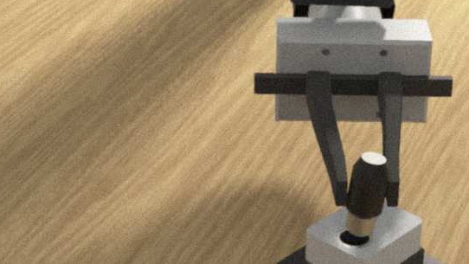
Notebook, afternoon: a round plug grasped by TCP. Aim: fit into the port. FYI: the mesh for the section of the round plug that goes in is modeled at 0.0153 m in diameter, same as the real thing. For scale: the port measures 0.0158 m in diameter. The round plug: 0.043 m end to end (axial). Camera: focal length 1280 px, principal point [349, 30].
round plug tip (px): [359, 231]
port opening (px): [354, 237]
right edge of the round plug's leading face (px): [369, 232]
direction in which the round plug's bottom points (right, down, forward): [-0.17, 0.91, 0.37]
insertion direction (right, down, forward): [-0.04, 0.91, 0.40]
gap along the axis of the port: 9.1 mm
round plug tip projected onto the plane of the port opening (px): [358, 246]
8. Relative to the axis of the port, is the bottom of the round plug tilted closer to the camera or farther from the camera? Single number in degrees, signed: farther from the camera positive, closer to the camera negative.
-2
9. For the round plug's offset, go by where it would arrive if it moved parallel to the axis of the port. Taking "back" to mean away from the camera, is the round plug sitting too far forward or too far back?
too far forward
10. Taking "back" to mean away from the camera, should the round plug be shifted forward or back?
back
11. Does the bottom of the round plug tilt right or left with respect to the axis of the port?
left
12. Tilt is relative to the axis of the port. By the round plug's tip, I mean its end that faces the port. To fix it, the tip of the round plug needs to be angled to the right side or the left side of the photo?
It needs to be angled to the right side.
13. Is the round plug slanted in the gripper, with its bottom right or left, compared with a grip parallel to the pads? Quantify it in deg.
7° left
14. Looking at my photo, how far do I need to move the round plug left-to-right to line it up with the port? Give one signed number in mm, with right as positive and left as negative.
-2.2 mm
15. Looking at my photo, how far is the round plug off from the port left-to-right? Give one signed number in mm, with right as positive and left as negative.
+2.2 mm
